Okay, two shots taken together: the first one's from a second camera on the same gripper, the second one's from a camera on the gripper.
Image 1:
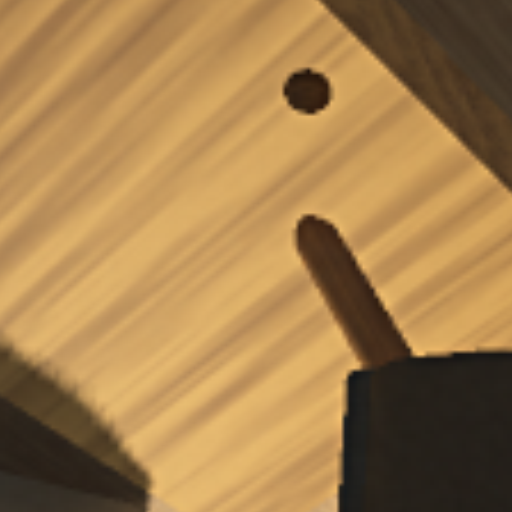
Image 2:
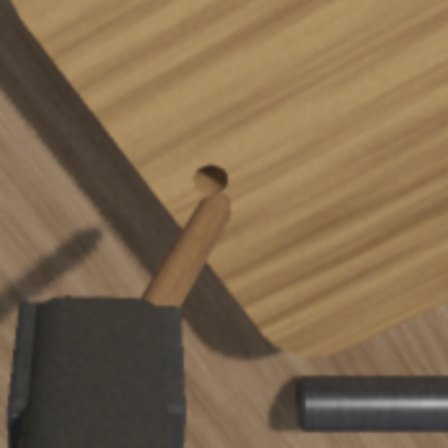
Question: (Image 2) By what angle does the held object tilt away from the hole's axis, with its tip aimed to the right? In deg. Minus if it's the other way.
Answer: 20

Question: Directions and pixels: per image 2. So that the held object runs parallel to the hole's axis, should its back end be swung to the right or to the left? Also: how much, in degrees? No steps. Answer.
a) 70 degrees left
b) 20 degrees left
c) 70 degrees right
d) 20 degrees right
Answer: d

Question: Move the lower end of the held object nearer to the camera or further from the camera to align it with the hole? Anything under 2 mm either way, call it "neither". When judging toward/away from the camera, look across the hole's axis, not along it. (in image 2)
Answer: Further

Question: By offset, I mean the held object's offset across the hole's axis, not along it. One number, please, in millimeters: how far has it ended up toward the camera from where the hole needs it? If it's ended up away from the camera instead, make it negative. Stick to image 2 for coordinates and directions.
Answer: +6.1 mm

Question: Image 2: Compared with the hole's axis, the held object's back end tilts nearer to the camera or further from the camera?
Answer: Nearer
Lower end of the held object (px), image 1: [308, 225]
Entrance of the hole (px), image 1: [307, 91]
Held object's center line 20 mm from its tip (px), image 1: [376, 341]
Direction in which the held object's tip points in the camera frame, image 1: [-0.36, -0.63, 0.69]
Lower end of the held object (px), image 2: [221, 200]
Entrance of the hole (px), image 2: [210, 179]
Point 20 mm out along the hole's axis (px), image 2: [216, 265]
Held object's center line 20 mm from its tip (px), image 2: [168, 289]
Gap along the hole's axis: 14.5 mm
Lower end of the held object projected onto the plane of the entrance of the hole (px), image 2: [216, 141]
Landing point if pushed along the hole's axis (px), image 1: [315, 145]

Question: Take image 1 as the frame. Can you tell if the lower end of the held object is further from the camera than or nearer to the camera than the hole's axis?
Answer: Further

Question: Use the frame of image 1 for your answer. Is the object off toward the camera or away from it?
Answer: away
